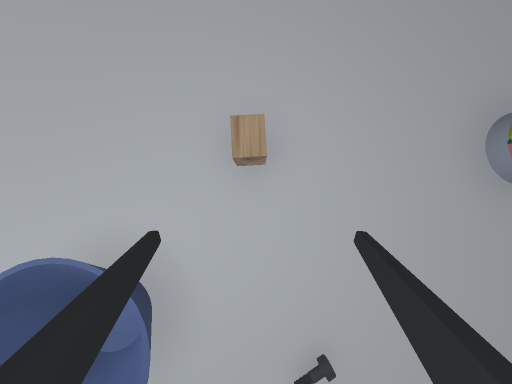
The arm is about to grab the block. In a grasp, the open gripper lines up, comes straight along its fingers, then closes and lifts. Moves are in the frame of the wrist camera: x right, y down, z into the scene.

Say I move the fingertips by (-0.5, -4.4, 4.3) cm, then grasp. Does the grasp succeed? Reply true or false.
false

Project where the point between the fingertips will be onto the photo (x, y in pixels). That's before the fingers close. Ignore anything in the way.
(250, 160)

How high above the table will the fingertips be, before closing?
3.0 cm

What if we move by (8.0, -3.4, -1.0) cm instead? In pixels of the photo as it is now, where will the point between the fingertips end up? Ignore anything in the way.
(436, 165)

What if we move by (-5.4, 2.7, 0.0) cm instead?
(148, 290)

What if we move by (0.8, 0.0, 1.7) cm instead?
(271, 229)

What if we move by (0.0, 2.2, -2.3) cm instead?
(257, 308)

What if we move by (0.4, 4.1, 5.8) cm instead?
(261, 269)

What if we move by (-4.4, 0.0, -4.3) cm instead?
(95, 272)

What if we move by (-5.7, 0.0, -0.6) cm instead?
(135, 239)
